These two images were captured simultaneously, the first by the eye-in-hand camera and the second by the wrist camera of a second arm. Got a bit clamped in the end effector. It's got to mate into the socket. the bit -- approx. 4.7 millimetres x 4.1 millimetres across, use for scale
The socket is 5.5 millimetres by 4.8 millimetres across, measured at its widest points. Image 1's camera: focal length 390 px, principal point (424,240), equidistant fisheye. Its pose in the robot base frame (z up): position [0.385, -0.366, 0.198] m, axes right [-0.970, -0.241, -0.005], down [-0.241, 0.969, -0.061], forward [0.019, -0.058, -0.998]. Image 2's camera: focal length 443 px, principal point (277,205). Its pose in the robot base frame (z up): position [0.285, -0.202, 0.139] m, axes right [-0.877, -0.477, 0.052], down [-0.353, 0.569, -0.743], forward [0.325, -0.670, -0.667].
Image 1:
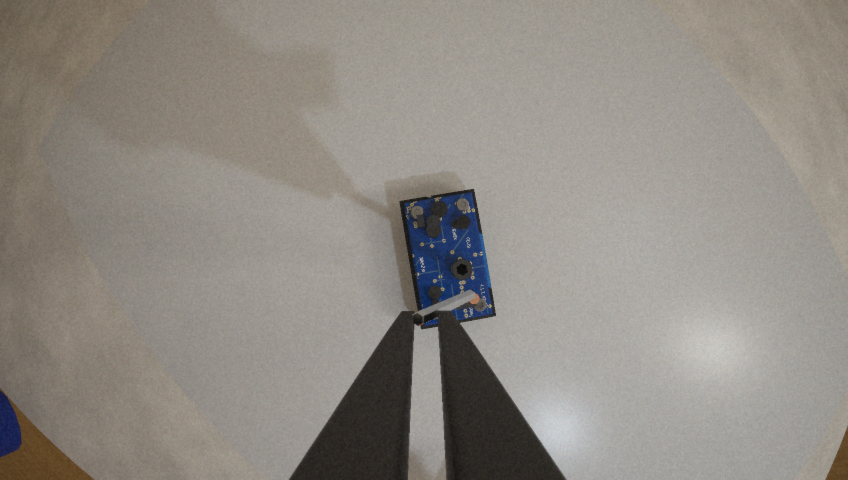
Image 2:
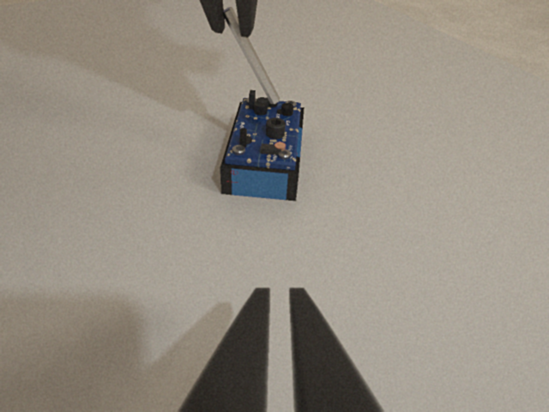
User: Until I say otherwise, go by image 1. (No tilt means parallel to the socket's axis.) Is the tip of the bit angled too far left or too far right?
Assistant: Too far right
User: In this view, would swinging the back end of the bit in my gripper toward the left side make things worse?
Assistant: Yes
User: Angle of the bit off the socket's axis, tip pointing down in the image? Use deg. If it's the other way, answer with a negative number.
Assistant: -6
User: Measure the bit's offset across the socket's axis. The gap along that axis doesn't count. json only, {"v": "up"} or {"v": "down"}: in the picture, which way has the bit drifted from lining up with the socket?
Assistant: {"v": "down"}
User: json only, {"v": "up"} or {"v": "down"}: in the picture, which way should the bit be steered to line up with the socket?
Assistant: {"v": "up"}
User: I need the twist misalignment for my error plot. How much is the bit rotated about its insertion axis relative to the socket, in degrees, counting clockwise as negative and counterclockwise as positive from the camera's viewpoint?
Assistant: -9°
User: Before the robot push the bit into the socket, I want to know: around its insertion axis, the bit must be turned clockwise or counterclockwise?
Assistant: Counterclockwise
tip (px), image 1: (470,295)
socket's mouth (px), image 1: (462,269)
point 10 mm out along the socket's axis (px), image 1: (464,269)
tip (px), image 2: (275,101)
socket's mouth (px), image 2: (275,122)
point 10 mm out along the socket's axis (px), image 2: (276,103)
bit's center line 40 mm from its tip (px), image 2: (230,16)
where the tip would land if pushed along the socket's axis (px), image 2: (273,133)
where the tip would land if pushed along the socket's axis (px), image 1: (466,292)
